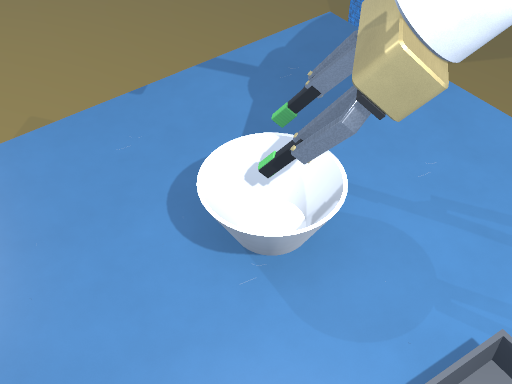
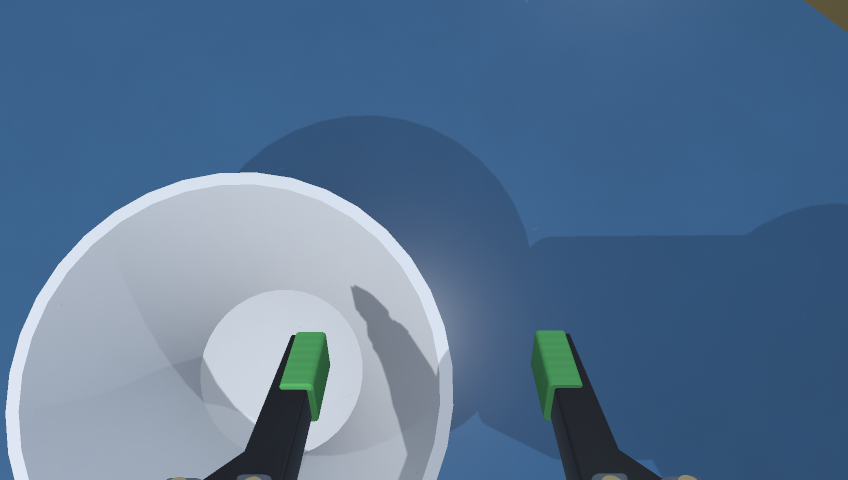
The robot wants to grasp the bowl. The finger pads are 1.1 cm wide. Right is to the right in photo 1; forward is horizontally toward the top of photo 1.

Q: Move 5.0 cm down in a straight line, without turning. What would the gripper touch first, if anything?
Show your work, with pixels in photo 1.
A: Path of the gripper's tip: [271, 144] to [270, 186]
Height above the table: 4.4 cm to -0.6 cm
After 3.7 cm, a finger hits the bowl at [270, 203].
Answer: The bowl
